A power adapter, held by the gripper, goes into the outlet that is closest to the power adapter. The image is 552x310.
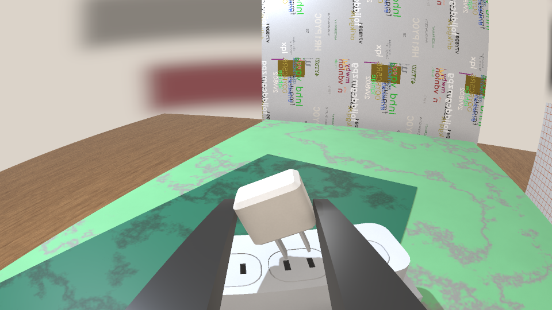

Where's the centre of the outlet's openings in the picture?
(298, 263)

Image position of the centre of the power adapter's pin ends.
(297, 252)

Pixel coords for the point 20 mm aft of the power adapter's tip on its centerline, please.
(283, 224)

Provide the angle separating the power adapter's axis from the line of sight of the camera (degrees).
49

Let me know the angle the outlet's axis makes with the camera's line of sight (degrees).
48

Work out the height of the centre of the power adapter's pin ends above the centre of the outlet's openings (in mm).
4.5

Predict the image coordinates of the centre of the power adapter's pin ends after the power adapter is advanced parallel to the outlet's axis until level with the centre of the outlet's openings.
(297, 258)

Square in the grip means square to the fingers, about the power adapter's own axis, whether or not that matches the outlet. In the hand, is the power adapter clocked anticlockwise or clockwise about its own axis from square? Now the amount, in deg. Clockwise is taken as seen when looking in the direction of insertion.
1 deg anticlockwise

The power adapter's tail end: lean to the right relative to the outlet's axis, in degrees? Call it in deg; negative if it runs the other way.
-22

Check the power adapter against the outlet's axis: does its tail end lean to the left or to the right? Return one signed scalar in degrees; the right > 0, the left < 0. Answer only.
-22

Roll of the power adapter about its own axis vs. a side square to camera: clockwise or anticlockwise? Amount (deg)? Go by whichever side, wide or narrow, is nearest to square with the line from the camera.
14 deg clockwise

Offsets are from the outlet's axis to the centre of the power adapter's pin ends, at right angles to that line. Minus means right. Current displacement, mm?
1.1 mm

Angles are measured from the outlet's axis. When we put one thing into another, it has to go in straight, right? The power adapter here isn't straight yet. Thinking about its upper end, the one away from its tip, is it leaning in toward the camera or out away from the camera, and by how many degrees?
In toward the camera, 6 degrees.

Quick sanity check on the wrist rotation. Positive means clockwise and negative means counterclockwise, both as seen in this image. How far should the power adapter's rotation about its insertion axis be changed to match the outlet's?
-8°

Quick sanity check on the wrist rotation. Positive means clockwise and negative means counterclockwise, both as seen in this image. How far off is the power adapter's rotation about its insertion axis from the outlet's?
8°

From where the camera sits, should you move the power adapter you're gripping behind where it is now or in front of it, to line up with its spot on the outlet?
In front

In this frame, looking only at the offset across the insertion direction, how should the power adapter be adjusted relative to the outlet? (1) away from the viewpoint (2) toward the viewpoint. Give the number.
2
